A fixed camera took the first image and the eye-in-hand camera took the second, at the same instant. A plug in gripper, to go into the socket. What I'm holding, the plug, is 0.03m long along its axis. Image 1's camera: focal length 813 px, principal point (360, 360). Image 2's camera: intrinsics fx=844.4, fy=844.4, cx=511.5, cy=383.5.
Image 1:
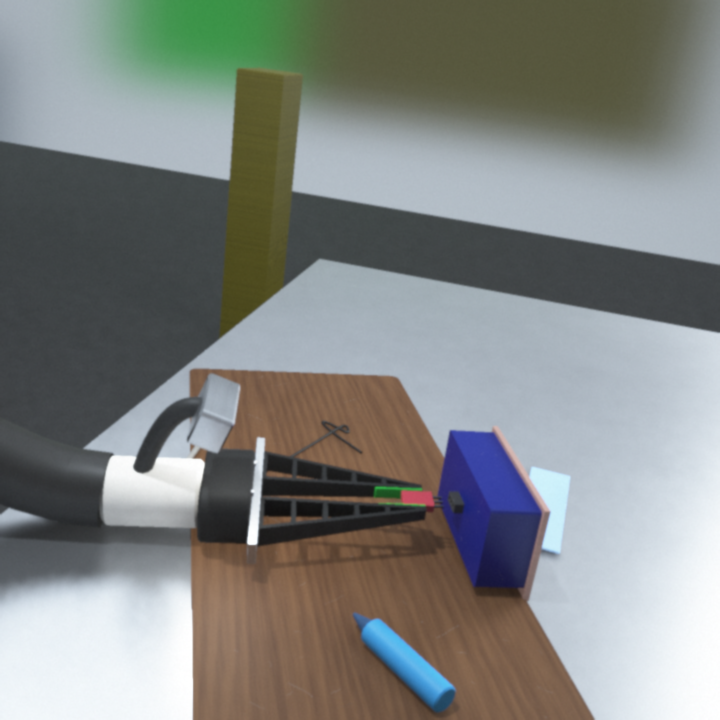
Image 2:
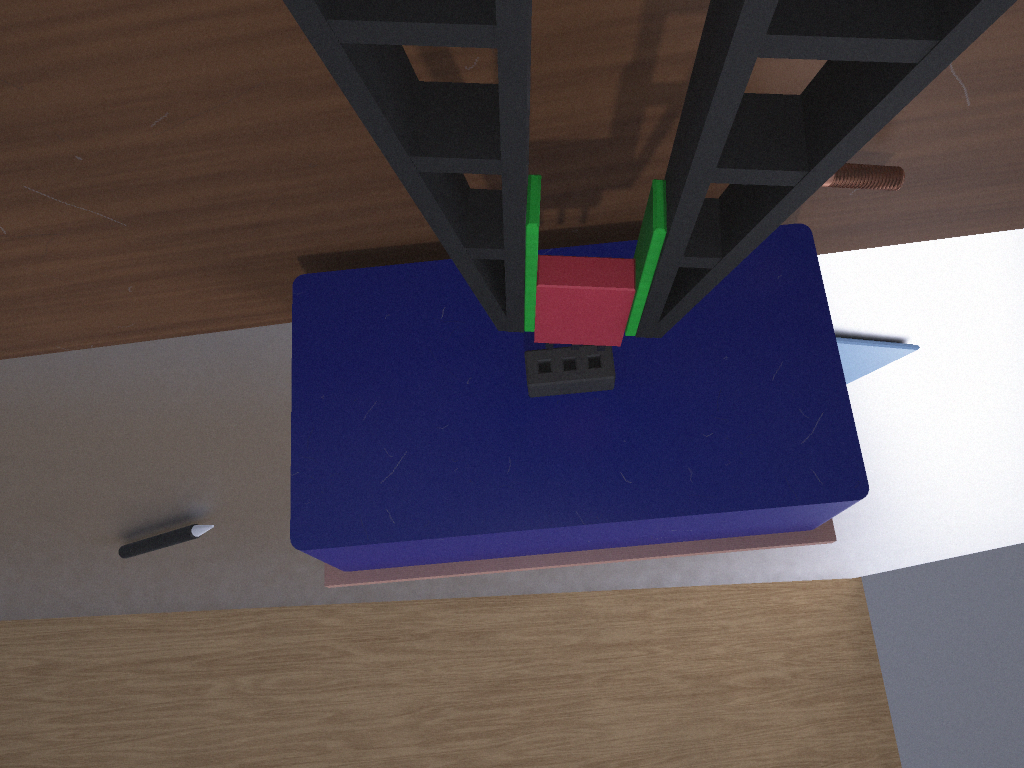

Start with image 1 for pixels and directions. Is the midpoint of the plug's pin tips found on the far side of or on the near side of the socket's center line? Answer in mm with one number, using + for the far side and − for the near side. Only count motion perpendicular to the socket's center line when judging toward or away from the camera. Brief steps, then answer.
Image 1: leading end at (442, 502), socket at (451, 502)
Image 2: leading end at (575, 346), socket at (569, 363)
Let g be the gap along the axis, d the offset away from image 1's camera, and s the offset downward in image 1
s ≈ 0.4 mm
In image 1 it looks 6.4 mm out along the axis: 0.96 g + 0.28 d = 6.4
In image 2 it looks 1.1 mm across the axis (right is positive): 0.8 d - 0.6 s = 1.1
Solving: g = 6.2 mm, d = 1.7 mm
Answer: 1.7

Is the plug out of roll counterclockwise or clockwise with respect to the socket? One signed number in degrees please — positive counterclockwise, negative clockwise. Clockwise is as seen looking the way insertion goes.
-7

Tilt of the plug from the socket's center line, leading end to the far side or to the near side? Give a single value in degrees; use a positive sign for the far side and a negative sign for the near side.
-4

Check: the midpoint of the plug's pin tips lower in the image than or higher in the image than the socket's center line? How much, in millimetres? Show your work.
Leading end at (442, 502), socket at (451, 502)
Gap along the axis ≈ 6.2 mm
Pushed straight in, it lands at (450, 502)
Its miss has a component of 0.6 px toward the bottom of the picture
Scale that way ≈ 1.38 px/mm
Offset = 0.6 / 1.38 = 0.4 mm
Answer: 0.4 mm lower
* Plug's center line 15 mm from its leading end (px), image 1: (422, 501)
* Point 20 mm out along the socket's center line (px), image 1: (424, 501)
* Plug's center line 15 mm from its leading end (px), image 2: (580, 312)
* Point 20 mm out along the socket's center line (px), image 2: (569, 325)
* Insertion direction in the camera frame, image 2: [0.07, 0.33, 0.94]
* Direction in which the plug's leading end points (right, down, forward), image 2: [0.01, 0.37, 0.93]
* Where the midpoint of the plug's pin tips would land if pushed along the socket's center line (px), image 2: (575, 357)

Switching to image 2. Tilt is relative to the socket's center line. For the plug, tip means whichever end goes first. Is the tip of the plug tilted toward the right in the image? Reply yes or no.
no

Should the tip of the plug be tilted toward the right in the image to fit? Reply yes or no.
yes
